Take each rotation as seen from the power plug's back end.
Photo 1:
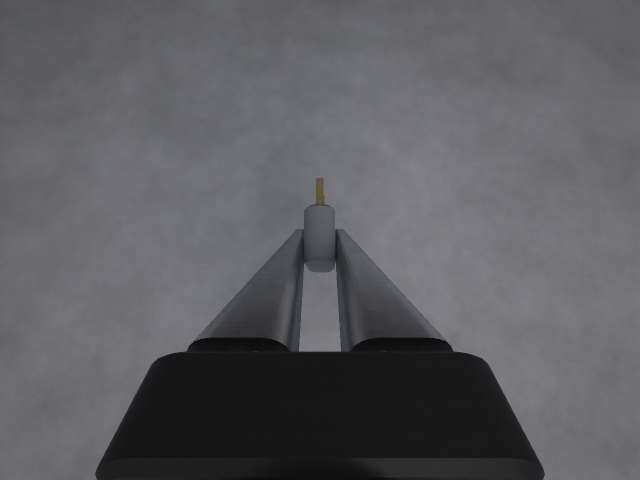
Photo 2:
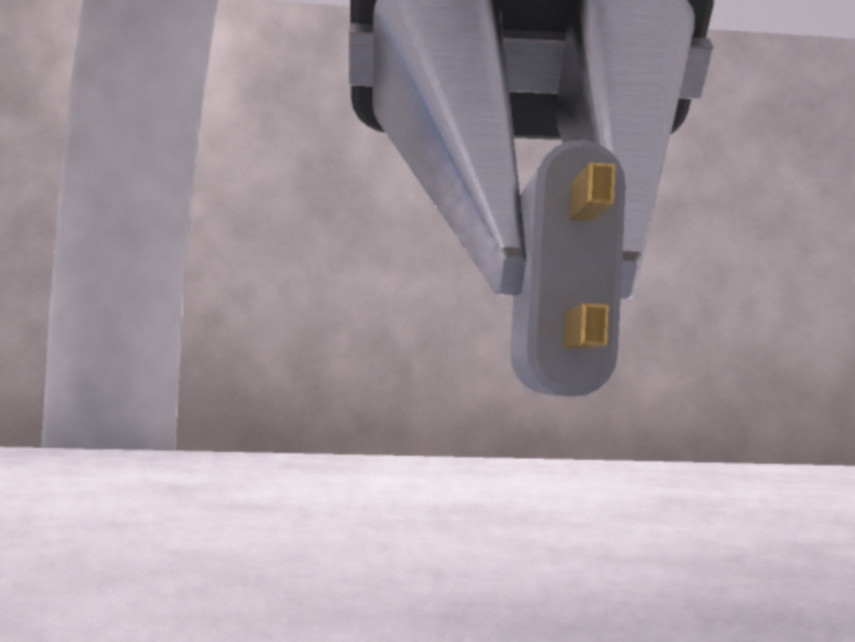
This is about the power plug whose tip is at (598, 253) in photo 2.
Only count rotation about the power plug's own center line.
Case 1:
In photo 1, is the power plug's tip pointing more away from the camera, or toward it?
away
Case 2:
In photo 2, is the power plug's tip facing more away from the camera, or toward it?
toward
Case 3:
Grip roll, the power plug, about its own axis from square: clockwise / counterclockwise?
counterclockwise
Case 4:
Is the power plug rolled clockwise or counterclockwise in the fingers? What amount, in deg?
counterclockwise, 2 degrees
